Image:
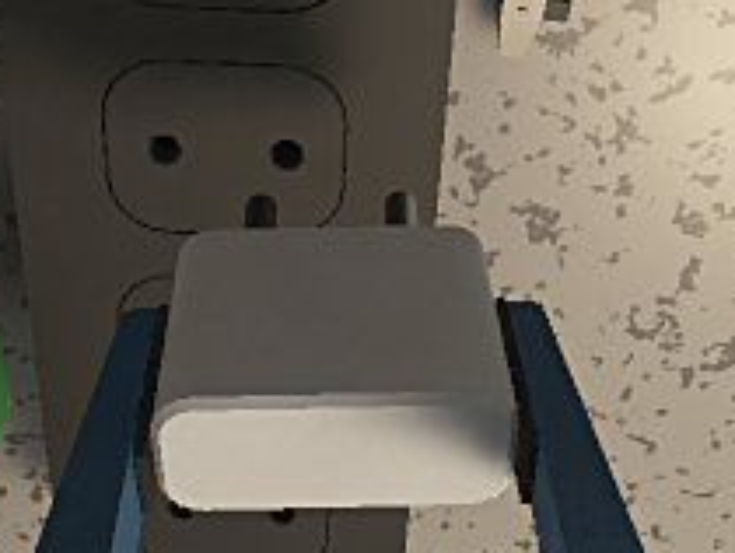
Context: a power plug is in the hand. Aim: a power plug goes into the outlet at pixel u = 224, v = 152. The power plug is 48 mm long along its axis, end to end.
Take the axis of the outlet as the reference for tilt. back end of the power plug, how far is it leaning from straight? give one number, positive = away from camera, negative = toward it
+3°
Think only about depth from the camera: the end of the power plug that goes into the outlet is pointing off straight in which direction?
Toward the camera
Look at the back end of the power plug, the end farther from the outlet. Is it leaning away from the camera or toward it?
Away
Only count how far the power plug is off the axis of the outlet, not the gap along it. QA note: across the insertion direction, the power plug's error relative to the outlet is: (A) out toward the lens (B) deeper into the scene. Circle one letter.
A
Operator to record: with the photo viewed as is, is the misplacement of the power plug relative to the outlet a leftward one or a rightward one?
Rightward
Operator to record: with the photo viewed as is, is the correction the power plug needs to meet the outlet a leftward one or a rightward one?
Leftward
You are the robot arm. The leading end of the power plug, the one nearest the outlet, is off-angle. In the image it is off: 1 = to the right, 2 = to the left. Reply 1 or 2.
2
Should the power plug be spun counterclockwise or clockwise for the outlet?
Clockwise
